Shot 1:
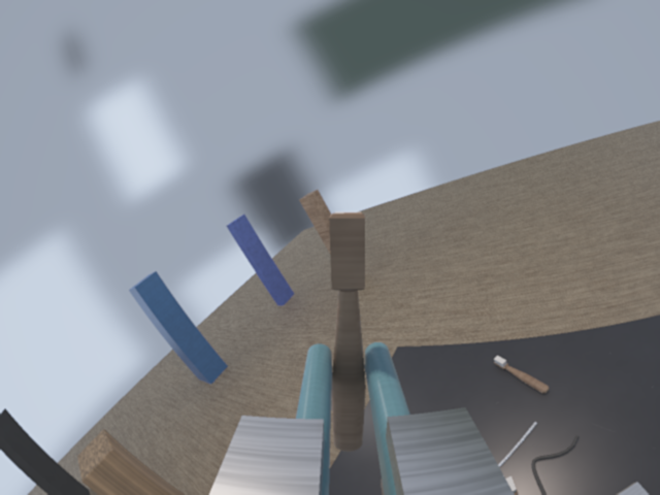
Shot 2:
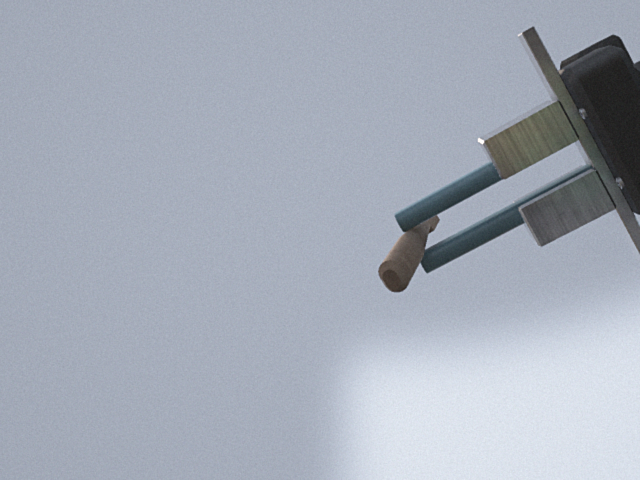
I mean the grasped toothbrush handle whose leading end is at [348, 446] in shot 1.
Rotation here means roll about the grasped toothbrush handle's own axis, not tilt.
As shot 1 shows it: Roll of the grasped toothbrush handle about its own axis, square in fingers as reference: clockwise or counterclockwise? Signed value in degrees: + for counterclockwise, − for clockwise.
-3.5

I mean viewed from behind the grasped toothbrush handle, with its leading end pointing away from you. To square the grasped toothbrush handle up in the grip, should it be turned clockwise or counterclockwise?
counterclockwise
